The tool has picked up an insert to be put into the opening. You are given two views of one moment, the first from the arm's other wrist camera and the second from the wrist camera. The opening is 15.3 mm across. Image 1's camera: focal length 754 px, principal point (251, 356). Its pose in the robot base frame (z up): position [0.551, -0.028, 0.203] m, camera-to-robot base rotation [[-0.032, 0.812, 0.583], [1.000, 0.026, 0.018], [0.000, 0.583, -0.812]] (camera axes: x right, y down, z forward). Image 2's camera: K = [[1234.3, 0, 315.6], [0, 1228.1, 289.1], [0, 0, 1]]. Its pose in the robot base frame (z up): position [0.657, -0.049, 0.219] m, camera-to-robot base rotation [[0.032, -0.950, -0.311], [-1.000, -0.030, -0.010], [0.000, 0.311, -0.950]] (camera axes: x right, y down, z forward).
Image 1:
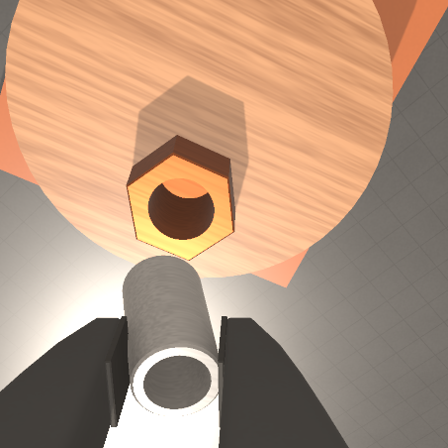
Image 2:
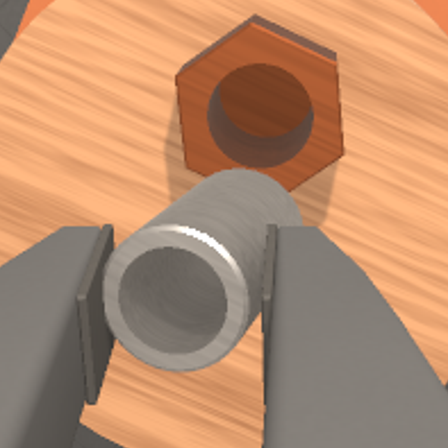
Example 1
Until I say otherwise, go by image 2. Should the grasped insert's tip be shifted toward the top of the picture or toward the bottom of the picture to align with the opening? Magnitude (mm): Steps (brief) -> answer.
Leading end at (241, 230), opening at (260, 116)
Gap along the axis ≈ 44.4 mm
Pushed straight in, it lands at (259, 150)
Its miss has a component of 33.5 px toward the bottom of the picture
Scale that way ≈ 6.8 px/mm
Offset = 33.5 / 6.8 = 4.9 mm
Answer: up, 4.9 mm
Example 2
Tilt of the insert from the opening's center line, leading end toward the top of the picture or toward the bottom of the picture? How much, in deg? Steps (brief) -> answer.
Leading end at (241, 230)
20 mm back along its center line: (192, 280)
If it were straight, that would be at (229, 286)
The difference has a component of 4.3 px toward the top of the picture
At about 9.88 px/mm, that's 4.3 / 9.88 = 0.4 mm
Its tail end leans asin(0.4 / 20) = 1° that way, so its leading end points toward the bottom of the picture
Answer: down, 1 deg
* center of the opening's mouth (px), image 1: (181, 209)
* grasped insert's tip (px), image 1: (162, 290)
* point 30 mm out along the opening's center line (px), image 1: (169, 274)
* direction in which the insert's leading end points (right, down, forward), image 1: [-0.18, -0.59, 0.79]
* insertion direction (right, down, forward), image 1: [0.00, -0.58, 0.81]
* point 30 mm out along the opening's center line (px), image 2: (249, 160)
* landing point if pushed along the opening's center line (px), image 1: (181, 189)
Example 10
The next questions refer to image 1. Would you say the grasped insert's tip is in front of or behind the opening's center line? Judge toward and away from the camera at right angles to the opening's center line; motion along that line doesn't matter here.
in front
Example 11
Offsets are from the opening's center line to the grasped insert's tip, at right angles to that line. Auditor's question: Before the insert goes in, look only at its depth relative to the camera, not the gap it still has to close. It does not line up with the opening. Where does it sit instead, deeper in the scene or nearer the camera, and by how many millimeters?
Nearer the camera, 4.9 mm
